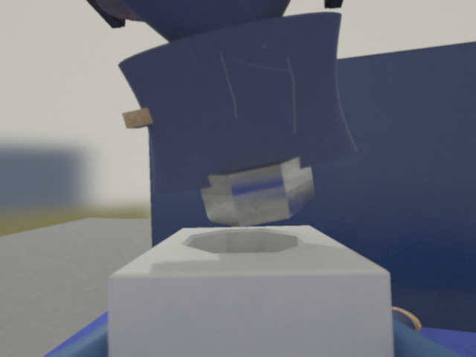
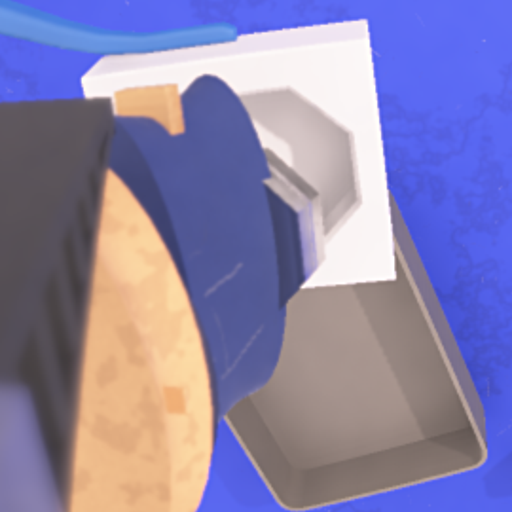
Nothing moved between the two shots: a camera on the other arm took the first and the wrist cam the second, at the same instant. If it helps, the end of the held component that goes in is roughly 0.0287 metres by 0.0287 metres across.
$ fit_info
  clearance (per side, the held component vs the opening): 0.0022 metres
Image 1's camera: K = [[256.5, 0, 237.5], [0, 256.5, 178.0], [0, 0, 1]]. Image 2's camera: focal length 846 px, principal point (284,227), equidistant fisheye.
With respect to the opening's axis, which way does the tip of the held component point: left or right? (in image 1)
Right
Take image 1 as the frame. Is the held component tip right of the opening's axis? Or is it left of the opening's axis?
Right
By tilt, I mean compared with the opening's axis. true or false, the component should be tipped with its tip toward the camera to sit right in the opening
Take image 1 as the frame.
true
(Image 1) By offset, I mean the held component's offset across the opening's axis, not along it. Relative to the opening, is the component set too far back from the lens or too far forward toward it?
Too far forward toward the lens, 2.5 mm.
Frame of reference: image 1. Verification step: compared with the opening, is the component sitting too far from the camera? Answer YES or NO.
NO
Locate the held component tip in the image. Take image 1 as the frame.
(260,205)
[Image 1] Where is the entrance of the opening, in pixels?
(245,238)
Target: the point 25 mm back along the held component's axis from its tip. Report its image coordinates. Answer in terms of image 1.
(242,117)
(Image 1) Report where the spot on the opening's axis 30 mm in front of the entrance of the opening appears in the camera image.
(242,137)
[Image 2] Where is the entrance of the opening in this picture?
(265,178)
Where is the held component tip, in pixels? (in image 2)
(249,224)
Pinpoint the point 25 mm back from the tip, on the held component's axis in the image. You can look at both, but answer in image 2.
(189,272)
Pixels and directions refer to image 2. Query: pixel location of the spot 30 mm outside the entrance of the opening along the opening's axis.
(245,255)
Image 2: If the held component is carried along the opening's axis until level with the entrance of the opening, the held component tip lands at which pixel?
(255,201)
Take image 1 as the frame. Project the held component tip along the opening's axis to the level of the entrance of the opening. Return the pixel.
(261,239)
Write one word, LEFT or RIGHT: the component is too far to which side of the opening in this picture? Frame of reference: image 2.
LEFT
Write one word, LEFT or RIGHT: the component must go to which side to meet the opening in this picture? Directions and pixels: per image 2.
RIGHT
